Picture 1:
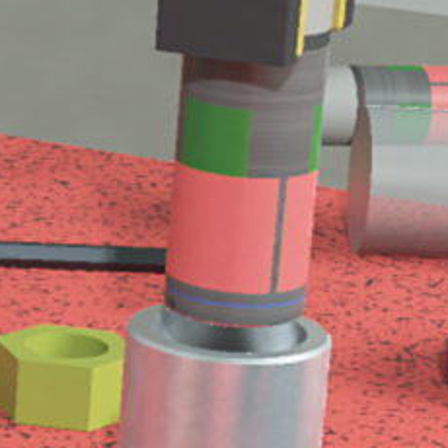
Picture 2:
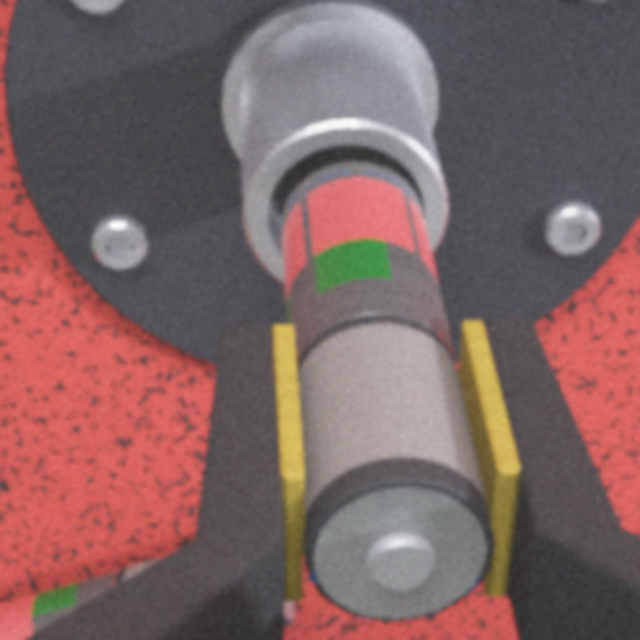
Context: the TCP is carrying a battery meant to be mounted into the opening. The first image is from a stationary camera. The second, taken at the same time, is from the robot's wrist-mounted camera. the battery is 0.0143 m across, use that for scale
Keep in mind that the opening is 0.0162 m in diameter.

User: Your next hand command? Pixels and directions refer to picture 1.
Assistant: It's lined up and straight, so push it straight in.
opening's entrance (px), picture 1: (228, 328)
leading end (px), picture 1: (233, 308)
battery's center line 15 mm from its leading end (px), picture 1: (245, 164)
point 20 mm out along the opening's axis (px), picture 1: (245, 136)
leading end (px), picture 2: (351, 223)
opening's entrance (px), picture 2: (346, 215)
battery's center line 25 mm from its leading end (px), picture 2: (372, 364)
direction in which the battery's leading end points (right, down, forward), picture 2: [-0.05, -0.58, 0.81]
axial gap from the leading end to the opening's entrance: 2.3 mm
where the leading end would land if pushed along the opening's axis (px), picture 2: (350, 212)
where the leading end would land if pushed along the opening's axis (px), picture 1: (231, 330)

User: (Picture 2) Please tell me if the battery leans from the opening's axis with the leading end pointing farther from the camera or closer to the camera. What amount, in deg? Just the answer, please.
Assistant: 0°
